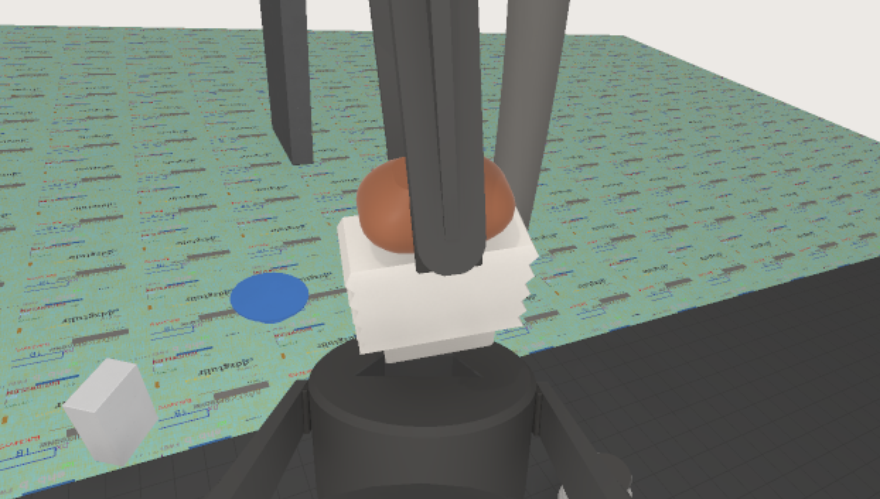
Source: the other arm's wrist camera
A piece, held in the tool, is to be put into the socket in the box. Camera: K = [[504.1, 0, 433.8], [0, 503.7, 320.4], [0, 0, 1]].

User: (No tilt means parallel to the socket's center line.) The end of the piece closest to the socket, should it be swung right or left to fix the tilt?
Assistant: It should be swung left.

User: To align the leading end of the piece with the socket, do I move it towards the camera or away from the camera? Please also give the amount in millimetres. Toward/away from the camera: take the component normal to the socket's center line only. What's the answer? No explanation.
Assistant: 3.1 mm towards

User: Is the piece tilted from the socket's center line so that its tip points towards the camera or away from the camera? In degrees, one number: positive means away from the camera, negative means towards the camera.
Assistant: 32.0

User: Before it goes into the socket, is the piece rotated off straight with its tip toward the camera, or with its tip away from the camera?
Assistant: It's rotated with its tip away from the camera.

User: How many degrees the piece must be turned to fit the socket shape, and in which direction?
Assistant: 11.2° clockwise

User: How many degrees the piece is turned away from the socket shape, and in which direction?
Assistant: 11.2° counterclockwise
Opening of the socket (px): (418,364)
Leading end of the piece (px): (435,338)
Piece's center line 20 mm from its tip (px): (435,301)
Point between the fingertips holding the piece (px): (435,252)
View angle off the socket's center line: 63.9°
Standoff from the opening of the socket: 8.1 mm
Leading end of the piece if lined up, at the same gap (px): (418,342)
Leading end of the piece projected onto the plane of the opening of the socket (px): (435,360)
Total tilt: 32.1°
